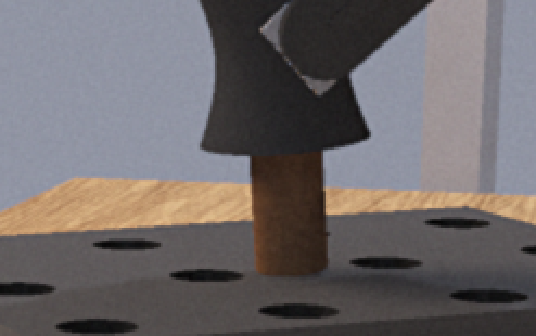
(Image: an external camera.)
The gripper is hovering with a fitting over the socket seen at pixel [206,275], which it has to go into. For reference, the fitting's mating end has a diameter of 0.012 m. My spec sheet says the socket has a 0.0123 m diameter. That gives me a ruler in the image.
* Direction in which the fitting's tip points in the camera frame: [0.09, 0.95, 0.31]
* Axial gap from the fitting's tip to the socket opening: 0.7 mm
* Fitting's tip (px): [291, 268]

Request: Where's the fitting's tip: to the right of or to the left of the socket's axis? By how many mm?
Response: 13.9 mm right
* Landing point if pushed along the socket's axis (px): [291, 272]

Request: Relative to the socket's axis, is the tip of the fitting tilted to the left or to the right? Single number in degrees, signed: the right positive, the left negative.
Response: 5

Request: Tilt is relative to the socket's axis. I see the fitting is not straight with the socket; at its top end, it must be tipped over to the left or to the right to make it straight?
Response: It must be tipped to the right.
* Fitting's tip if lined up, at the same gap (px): [206, 271]
